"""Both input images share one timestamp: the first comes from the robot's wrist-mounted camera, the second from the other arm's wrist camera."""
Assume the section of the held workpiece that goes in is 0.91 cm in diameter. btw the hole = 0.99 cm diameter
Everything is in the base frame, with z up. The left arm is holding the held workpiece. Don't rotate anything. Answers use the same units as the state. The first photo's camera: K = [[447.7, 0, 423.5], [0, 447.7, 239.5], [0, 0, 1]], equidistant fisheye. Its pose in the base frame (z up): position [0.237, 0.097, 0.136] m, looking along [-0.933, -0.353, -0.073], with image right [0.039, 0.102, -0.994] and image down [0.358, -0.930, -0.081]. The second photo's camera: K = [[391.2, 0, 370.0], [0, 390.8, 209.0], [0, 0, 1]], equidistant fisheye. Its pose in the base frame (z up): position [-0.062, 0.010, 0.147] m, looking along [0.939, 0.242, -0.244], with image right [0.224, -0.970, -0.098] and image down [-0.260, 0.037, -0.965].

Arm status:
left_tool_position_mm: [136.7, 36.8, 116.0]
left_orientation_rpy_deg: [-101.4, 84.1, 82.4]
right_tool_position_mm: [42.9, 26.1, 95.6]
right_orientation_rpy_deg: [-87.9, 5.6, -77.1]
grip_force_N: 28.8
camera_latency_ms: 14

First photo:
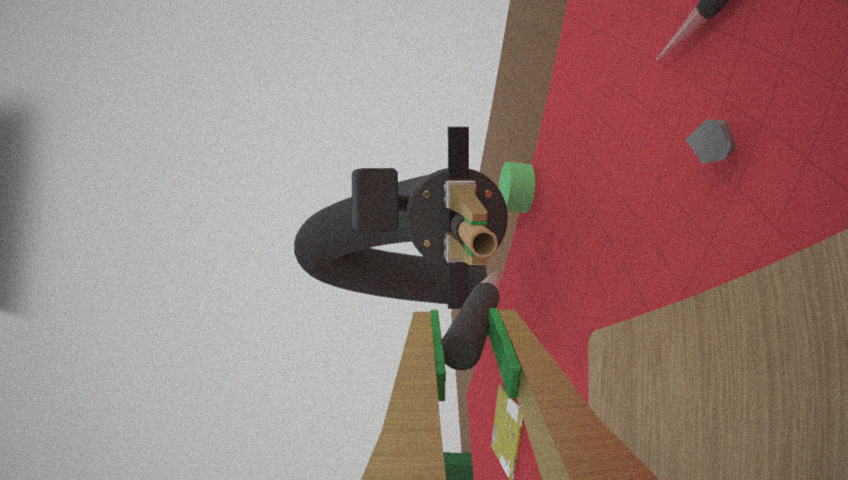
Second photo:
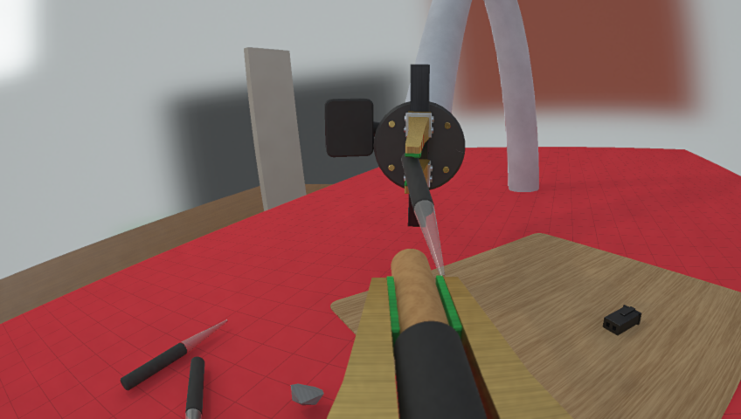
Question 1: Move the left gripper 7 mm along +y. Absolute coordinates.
[136.7, 43.8, 116.0]
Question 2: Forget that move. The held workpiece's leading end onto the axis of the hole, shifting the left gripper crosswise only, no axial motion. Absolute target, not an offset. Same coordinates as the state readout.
[133.9, 47.9, 122.7]
